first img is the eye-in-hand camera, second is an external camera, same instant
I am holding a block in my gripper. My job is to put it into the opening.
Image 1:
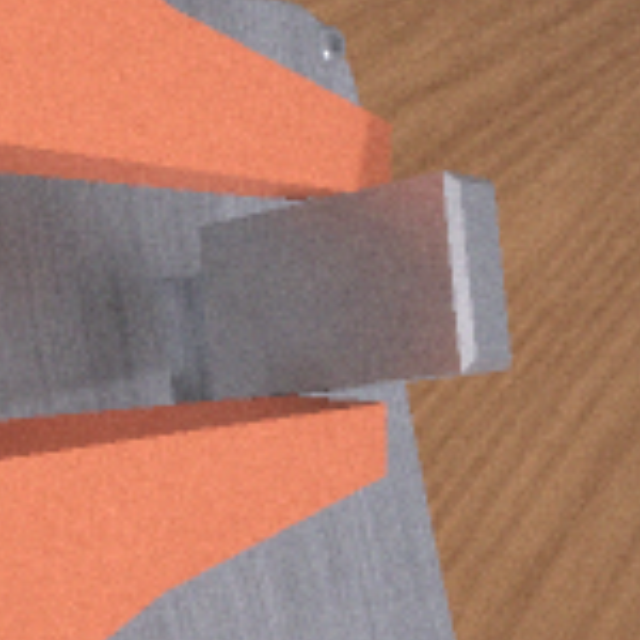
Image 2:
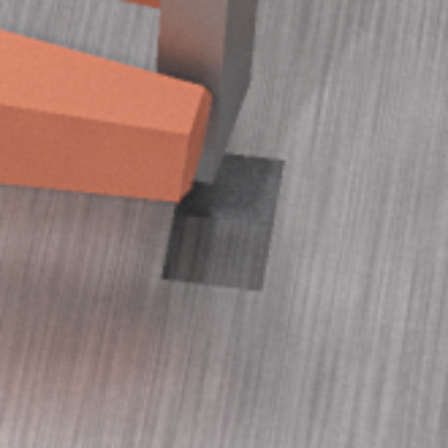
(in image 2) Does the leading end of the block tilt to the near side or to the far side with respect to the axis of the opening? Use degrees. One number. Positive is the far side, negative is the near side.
0
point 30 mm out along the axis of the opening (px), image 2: (240,17)
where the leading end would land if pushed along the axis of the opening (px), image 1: (173,324)
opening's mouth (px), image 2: (223,219)
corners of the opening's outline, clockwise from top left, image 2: (186,148), (285,160), (262,291), (161,279)
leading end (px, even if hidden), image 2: (199,132)
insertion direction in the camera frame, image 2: [0.04, 0.59, 0.80]
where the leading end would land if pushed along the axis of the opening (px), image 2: (196,179)
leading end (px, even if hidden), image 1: (224,315)
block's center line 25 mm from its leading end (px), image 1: (438,278)
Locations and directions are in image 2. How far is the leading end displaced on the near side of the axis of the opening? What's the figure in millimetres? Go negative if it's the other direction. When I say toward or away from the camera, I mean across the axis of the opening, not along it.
-5.7
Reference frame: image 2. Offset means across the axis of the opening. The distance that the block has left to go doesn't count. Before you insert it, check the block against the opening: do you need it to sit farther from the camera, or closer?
Closer
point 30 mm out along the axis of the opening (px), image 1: (451,340)
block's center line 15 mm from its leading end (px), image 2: (207,31)
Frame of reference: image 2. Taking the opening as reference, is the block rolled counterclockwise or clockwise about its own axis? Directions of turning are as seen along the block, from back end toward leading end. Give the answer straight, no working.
clockwise
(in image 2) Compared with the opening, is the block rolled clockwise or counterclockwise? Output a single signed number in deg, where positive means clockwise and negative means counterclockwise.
7
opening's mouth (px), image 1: (209,374)
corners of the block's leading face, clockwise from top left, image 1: (199,238), (237,241), (250,390), (212,392)
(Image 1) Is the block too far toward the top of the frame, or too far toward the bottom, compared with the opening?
Too far toward the top
